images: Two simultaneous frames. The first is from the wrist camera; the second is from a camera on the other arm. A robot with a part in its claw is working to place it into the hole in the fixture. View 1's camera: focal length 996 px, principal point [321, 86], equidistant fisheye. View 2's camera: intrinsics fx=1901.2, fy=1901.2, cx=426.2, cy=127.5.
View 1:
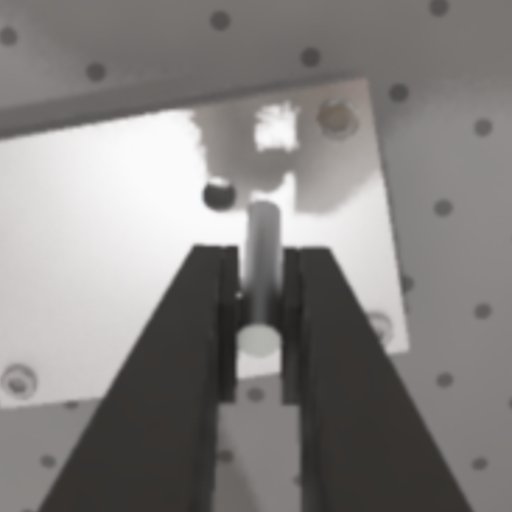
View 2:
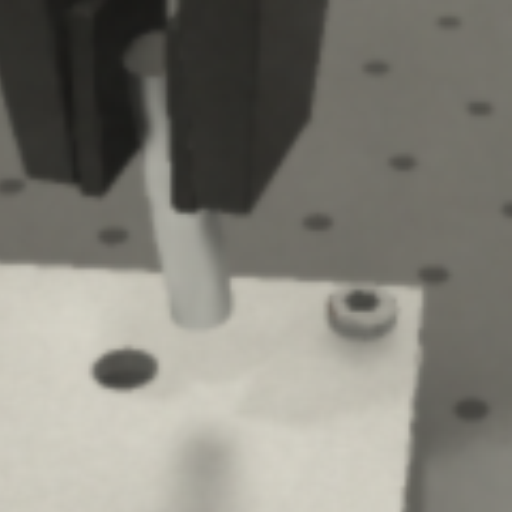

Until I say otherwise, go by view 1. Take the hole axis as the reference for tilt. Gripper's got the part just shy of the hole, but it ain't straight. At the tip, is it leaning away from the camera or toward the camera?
Toward
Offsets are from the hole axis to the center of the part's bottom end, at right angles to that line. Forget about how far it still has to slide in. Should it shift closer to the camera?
No
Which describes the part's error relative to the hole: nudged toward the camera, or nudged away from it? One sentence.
It's nudged toward the camera.
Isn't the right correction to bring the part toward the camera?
No
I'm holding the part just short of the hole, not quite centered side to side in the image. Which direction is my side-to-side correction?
Leftward.
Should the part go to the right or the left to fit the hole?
It should go to the left.
